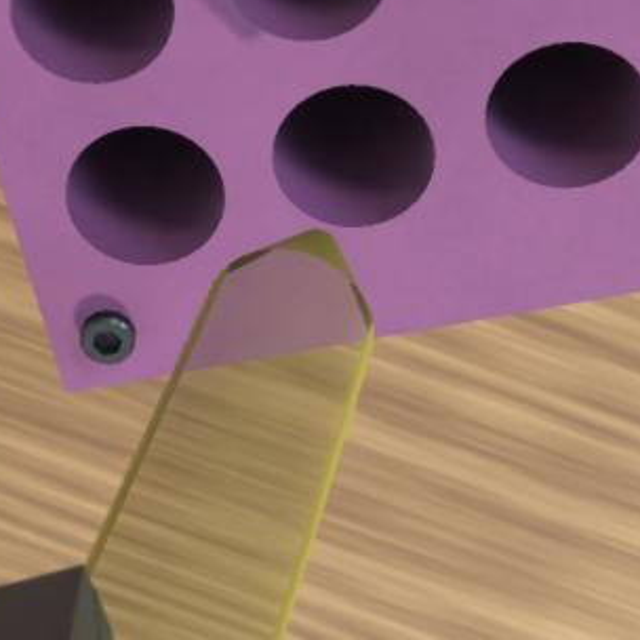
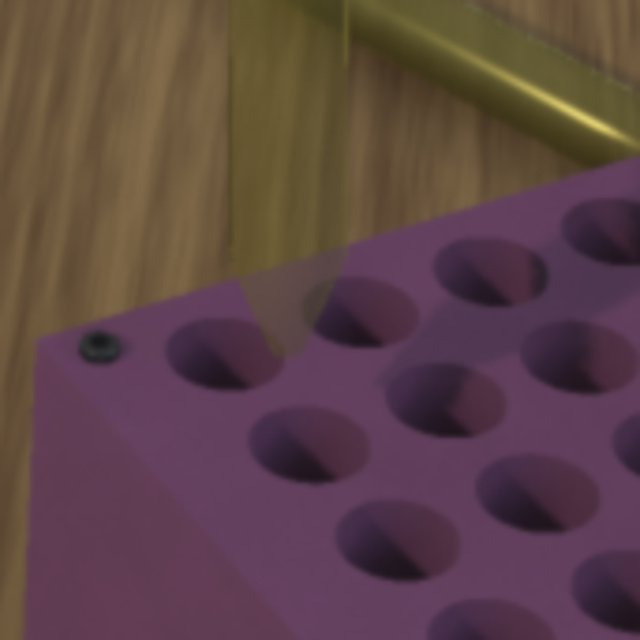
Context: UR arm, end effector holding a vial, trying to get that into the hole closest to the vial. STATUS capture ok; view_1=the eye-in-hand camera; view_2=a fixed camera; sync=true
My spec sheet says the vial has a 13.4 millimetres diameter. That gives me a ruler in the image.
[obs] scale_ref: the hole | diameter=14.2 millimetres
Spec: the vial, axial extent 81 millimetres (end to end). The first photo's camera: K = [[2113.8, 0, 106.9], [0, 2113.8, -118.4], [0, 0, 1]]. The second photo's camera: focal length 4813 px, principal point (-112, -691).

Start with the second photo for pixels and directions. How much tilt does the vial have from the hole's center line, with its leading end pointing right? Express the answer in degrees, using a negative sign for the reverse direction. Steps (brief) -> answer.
Leading end at (286, 351)
30 mm back along its center line: (287, 103)
If it were straight, that would be at (301, 131)
The difference has a component of 16.5 px left
At about 8.97 px/mm, that's 16.5 / 8.97 = 1.8 mm
Its back end leans asin(1.8 / 30) = 3° that way, so its leading end points right
So: 3
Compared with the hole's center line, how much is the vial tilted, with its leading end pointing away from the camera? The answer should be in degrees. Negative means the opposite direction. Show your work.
Leading end at (286, 351)
30 mm back along its center line: (287, 103)
If it were straight, that would be at (301, 131)
The difference has a component of 31.4 px farther from the camera
At about 5.04 px/mm, that's 31.4 / 5.04 = 6.2 mm
Its back end leans asin(6.2 / 30) = 12° that way, so its leading end points closer to the camera
So: -12
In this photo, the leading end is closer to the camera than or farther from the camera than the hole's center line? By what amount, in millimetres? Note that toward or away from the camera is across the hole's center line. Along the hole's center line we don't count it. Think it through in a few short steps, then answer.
The second photo: leading end at (286, 351), hole at (309, 444)
The first photo: leading end at (318, 246), hole at (353, 157)
Let g be the gap along the axis, d the offset away from the second photo's camera, and s the offset to the right in the second photo
s ≈ -3.3 mm
In the second photo it looks 10.1 mm out along the axis: 0.79 g + 0.61 d = 10.1
In the first photo it looks -3.5 mm across the axis (right is positive): -0.9 d + 0.44 s = -3.5
Solving: g = 11.0 mm, d = 2.3 mm
So: 2.3 mm farther
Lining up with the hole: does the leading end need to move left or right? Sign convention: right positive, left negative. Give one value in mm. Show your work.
Leading end at (286, 351), hole at (309, 444)
Gap along the axis ≈ 11.0 mm
Pushed straight in, it lands at (281, 429)
Its miss has a component of 28.9 px left
Scale that way ≈ 8.76 px/mm
Offset = 28.9 / 8.76 = 3.3 mm
So: 3.3
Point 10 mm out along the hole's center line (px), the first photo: (358, 217)
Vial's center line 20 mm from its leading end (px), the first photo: (266, 382)
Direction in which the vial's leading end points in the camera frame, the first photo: [0.28, -0.35, 0.89]
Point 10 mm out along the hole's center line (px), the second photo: (314, 373)
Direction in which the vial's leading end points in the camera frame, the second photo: [0.02, 0.98, 0.21]
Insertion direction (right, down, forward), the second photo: [-0.02, 0.91, 0.42]
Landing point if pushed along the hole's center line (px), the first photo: (315, 179)
